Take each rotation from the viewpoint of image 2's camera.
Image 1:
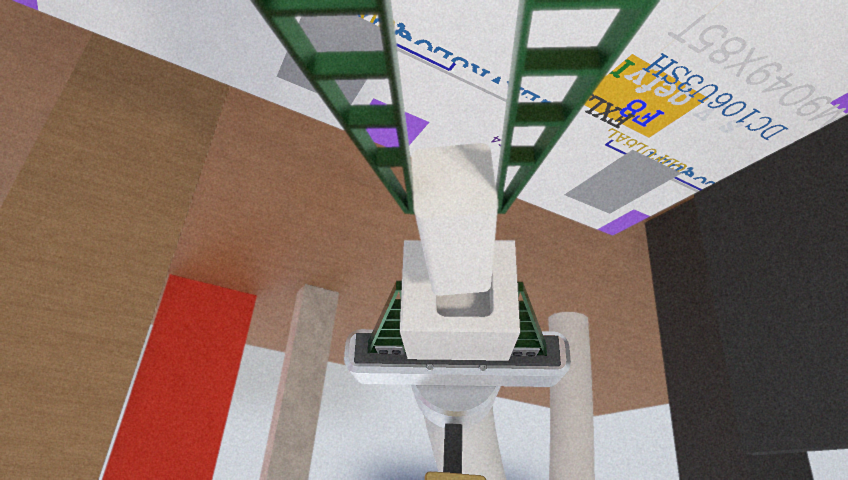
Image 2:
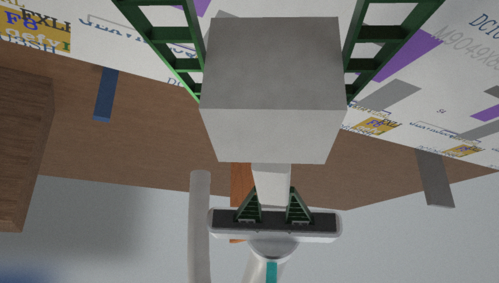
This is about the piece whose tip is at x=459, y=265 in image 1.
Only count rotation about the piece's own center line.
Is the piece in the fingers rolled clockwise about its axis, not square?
Yes
